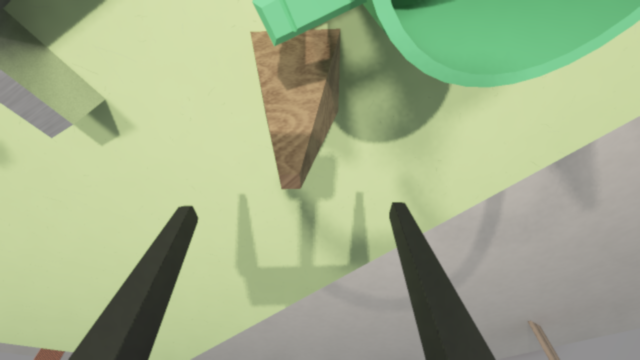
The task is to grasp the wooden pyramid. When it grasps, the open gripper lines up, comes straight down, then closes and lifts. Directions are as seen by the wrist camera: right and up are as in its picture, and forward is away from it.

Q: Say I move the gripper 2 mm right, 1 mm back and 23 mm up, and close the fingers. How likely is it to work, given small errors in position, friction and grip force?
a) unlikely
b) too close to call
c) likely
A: b

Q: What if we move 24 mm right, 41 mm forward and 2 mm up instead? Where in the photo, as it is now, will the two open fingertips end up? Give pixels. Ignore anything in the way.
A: (264, 200) and (410, 197)

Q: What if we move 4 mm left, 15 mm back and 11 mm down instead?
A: (168, 241) and (389, 236)

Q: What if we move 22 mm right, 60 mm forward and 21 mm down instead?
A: (267, 231) and (398, 228)

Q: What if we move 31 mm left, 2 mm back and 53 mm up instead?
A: (126, 99) and (325, 97)

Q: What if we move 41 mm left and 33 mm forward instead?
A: (153, 205) and (308, 202)

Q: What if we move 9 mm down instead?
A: (195, 231) and (390, 227)

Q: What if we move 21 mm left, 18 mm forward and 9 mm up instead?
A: (172, 191) and (342, 189)

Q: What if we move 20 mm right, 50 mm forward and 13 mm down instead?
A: (262, 221) and (400, 219)
